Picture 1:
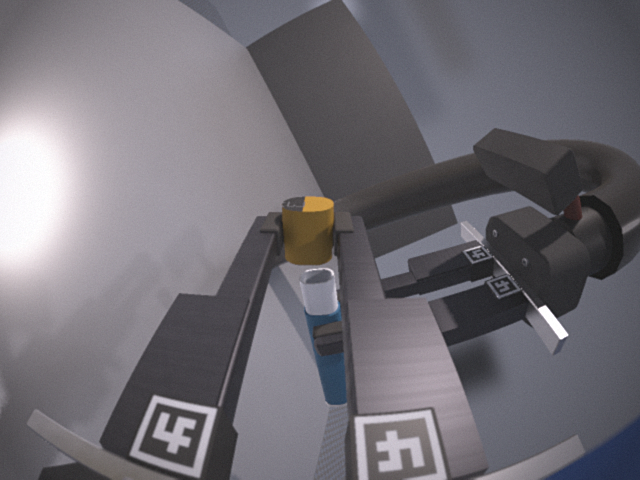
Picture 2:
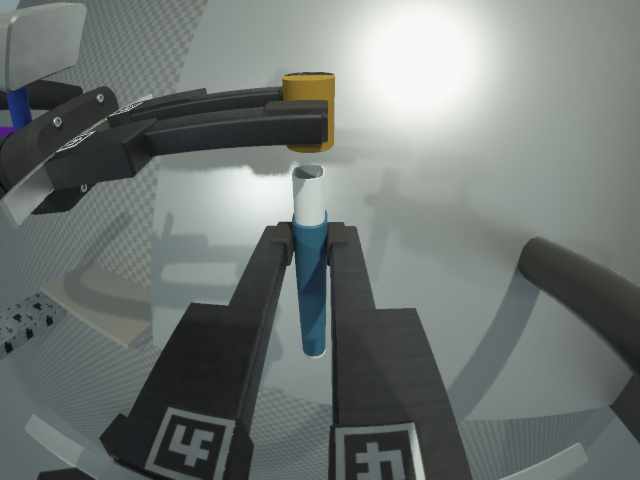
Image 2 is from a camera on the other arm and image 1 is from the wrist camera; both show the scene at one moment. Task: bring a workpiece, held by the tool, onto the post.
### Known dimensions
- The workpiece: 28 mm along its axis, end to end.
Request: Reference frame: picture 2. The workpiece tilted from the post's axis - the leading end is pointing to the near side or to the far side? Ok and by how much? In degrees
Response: far side, 7°
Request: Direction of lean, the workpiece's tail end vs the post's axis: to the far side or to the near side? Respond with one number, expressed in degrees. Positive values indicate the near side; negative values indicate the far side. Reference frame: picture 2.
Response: 7
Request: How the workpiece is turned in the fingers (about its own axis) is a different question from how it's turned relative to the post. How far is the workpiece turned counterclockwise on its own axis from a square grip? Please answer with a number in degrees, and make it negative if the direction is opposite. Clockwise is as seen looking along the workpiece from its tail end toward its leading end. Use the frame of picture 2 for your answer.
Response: 0
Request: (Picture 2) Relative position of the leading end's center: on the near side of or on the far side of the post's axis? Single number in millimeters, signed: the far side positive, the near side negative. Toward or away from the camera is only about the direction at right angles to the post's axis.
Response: 2.2
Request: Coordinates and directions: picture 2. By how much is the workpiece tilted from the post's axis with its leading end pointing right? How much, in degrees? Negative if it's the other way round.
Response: 1
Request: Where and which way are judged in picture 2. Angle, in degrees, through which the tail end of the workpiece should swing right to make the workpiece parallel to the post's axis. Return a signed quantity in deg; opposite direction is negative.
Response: 1
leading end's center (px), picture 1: (308, 255)
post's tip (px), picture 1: (316, 276)
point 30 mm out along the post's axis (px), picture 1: (308, 224)
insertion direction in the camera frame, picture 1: [0.13, 0.88, 0.46]
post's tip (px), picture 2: (308, 171)
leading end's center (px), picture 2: (310, 141)
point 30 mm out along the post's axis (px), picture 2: (307, 100)
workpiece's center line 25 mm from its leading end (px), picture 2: (309, 82)
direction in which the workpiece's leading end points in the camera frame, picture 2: [0.01, 0.74, 0.68]
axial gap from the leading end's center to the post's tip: 12.5 mm
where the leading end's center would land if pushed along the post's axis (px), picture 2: (311, 169)
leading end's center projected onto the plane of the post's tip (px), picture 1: (312, 275)
